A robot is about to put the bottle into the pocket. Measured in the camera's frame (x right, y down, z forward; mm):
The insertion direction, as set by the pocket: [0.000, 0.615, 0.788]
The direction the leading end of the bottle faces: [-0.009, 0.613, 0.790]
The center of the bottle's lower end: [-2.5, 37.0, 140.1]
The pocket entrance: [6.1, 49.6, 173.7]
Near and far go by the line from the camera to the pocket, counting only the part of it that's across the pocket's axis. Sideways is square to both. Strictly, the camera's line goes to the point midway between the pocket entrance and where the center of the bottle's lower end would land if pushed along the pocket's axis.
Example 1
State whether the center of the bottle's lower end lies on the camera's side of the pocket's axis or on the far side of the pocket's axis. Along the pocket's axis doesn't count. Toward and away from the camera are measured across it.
camera's side

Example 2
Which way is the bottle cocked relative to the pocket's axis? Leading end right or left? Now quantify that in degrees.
left, 1 deg

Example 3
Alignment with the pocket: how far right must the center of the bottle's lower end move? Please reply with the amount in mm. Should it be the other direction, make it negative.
+8.3

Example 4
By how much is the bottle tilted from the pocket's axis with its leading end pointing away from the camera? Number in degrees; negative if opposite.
0
